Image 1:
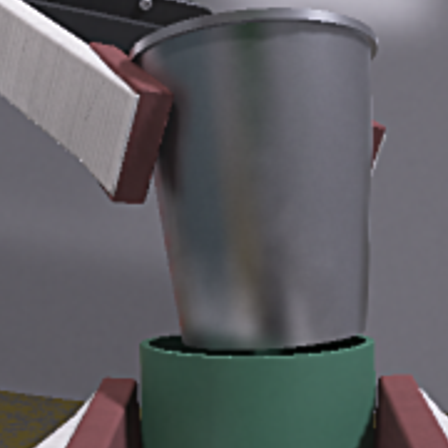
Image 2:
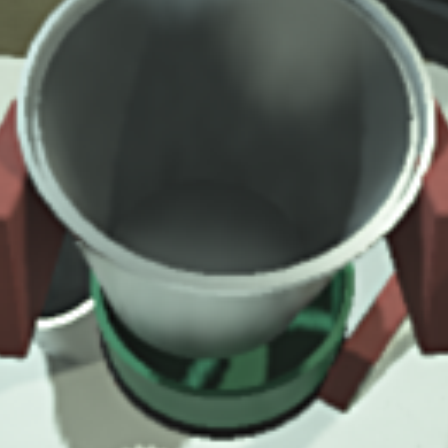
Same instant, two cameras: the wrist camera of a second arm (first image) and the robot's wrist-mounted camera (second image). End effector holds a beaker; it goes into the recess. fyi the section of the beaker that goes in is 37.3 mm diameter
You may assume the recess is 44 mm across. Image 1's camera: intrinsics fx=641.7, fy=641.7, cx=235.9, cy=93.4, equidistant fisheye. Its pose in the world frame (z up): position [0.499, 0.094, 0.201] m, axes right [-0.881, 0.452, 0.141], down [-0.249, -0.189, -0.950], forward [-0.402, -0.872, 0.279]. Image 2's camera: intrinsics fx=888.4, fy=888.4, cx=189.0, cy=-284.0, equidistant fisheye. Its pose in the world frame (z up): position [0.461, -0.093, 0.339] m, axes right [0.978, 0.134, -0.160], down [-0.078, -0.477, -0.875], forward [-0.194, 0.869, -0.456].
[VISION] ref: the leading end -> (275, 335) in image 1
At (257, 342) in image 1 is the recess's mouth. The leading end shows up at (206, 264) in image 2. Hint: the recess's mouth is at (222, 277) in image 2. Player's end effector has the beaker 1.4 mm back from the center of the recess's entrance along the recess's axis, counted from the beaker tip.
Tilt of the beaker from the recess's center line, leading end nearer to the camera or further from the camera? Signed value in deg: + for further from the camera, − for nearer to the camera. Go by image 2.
1
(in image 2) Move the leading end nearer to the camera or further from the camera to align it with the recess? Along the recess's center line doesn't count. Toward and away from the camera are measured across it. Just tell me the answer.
nearer
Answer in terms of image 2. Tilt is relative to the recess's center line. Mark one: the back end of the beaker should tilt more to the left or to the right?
left
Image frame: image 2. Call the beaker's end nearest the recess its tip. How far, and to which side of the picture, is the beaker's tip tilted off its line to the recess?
4° to the left
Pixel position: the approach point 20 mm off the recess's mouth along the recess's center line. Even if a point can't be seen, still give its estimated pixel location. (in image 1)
(256, 245)
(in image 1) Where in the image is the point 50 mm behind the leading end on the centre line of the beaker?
(256, 96)
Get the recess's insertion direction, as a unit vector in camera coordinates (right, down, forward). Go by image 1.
[0.01, 0.96, -0.27]
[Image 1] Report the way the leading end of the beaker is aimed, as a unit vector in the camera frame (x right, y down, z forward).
[0.07, 0.97, -0.25]
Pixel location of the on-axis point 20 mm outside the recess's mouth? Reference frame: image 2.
(222, 233)
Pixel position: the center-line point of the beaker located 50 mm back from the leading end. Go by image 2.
(223, 132)
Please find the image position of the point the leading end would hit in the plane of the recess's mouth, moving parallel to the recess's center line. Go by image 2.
(206, 267)
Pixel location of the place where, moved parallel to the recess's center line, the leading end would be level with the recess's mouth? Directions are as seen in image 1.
(275, 342)
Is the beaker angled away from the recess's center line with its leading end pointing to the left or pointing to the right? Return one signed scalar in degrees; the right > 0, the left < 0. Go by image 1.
4
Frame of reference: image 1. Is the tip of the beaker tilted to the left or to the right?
The tip is tilted to the right.
